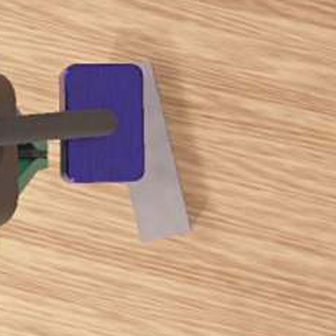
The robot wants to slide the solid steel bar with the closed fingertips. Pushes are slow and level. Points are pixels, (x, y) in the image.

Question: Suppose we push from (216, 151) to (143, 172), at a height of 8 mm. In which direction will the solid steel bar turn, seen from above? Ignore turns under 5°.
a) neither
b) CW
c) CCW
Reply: b
